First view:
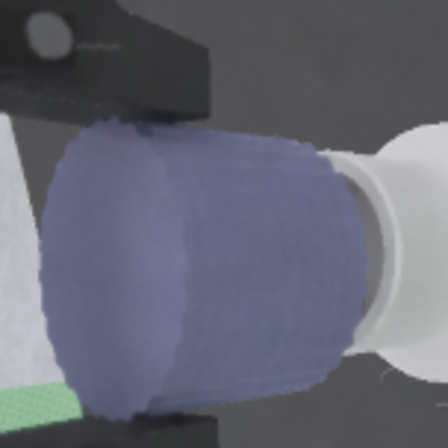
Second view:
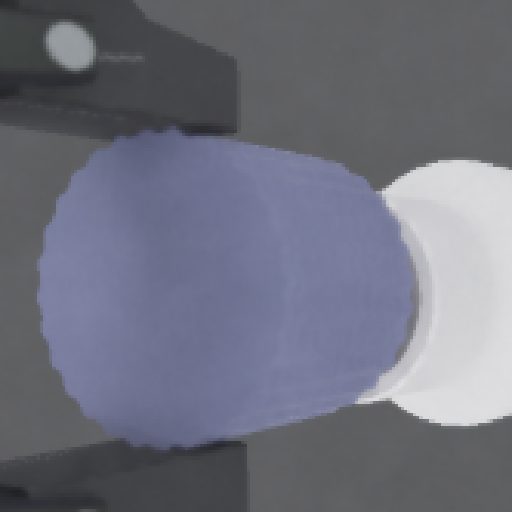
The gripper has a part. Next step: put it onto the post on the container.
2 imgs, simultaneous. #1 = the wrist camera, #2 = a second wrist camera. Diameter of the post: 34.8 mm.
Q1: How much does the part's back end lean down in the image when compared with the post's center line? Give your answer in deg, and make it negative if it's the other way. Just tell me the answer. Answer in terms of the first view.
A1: 0
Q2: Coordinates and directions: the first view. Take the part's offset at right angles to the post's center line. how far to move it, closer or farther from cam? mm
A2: farther, 1.2 mm
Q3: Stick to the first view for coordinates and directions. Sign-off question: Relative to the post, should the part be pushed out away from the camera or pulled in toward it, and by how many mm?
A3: Out away from the camera, 1.2 mm
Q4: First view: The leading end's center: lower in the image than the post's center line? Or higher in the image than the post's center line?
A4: lower
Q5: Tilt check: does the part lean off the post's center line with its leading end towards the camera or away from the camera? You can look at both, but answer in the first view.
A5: towards
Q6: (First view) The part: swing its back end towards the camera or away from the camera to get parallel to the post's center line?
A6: towards
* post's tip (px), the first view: x=321, y=253
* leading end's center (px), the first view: x=283, y=265
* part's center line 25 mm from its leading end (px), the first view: x=124, y=269
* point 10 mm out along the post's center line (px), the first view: x=273, y=254
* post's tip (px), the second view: x=347, y=297
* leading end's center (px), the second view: x=301, y=286
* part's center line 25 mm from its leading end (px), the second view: x=170, y=289
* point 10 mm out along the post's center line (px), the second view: x=303, y=299
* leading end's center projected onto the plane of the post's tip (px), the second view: x=341, y=285
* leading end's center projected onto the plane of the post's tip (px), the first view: x=326, y=265
